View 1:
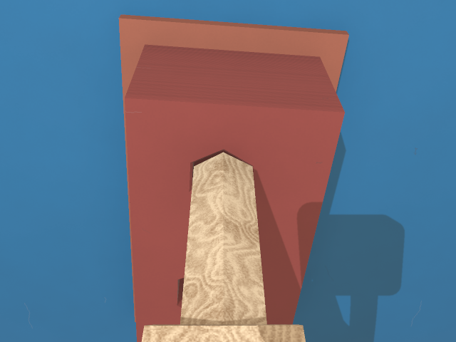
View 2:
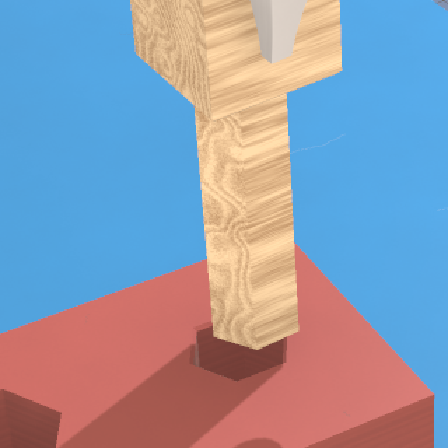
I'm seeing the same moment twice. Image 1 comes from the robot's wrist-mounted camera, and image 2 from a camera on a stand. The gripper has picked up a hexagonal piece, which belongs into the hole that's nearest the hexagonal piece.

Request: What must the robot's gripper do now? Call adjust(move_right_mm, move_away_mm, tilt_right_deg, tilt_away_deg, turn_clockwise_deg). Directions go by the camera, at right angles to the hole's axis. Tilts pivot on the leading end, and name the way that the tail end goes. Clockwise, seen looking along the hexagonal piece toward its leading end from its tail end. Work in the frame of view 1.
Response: adjust(-0.9, 5.1, 0, 0, 4)
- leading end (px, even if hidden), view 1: (223, 178)
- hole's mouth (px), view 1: (221, 179)
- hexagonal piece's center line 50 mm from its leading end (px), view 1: (223, 272)
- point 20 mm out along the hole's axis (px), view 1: (220, 210)
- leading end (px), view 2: (255, 321)
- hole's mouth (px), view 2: (239, 344)
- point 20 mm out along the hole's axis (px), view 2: (234, 287)
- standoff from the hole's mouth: 6 mm
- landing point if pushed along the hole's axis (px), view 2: (256, 339)
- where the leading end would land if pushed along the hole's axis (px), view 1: (223, 169)

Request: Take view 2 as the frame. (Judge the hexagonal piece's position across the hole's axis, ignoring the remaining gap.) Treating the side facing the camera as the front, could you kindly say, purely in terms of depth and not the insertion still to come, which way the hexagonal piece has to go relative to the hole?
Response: Toward the front

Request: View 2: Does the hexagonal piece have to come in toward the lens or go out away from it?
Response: in
